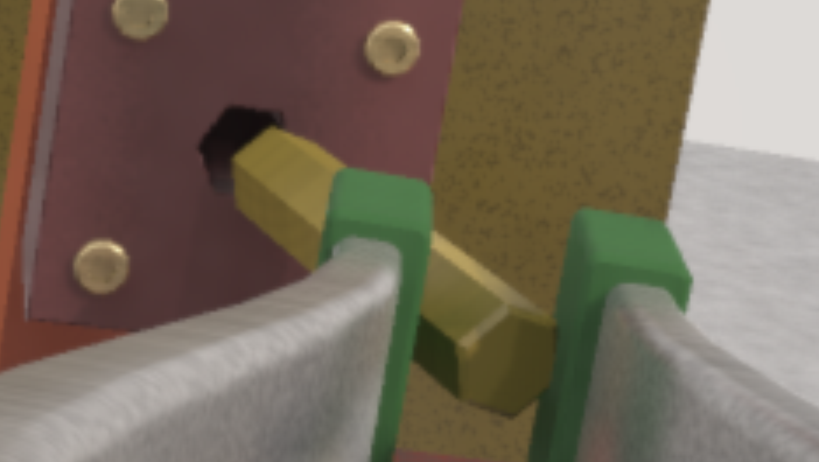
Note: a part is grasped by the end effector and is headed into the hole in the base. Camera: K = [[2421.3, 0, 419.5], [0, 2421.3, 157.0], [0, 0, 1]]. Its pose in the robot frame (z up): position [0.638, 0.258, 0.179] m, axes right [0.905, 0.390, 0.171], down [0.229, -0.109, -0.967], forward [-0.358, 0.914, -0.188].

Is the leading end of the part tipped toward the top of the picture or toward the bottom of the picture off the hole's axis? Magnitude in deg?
Up, 3 degrees

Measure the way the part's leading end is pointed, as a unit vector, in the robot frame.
[-0.73, 0.69, 0.02]

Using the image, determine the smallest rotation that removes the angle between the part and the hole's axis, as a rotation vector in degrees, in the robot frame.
[-1, -1, -13]

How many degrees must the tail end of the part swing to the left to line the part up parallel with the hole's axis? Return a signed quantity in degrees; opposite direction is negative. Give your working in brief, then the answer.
Leading end at (273, 173)
30 mm back along its center line: (415, 286)
If it were straight, that would be at (321, 269)
The difference has a component of 94.9 px to the right
At about 14.14 px/mm, that's 94.9 / 14.14 = 6.7 mm
Its tail end leans asin(6.7 / 30) = 13° that way, so its leading end points to the left
So: 13

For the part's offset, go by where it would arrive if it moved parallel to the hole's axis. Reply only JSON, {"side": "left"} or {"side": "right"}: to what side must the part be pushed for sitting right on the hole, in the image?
{"side": "left"}

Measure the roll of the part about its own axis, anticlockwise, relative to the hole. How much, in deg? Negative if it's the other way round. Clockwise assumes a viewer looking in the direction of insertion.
-15

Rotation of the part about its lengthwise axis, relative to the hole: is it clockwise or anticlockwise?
Clockwise

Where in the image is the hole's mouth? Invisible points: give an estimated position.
(247, 152)

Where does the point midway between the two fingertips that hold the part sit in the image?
(479, 326)

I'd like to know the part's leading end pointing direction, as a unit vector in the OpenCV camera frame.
[-0.39, -0.26, 0.88]

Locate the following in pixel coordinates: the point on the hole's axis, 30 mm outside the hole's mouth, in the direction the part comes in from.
(290, 244)

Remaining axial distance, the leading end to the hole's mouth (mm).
Hard to tell from nearly end-on: roughly 0 to 16 mm. A side view would settle it.

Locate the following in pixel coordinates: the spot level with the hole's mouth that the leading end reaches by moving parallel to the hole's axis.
(267, 162)

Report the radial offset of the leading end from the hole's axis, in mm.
1.9 mm
